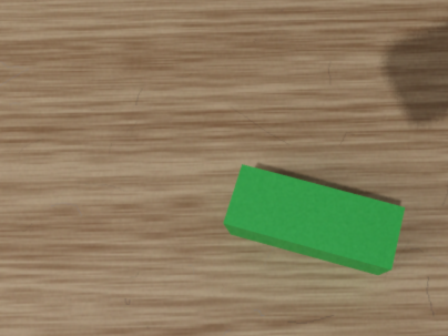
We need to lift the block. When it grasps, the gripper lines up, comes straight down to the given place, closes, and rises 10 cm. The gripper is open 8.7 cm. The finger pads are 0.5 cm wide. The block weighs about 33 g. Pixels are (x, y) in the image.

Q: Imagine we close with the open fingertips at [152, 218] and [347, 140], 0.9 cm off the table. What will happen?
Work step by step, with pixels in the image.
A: Way in: clear.
The fingers overlap it by 1.5 cm from their tips.
They only catch its edge, so the first finger pushes it aside.
Answer: A finger catches its edge, and pushes it aside.
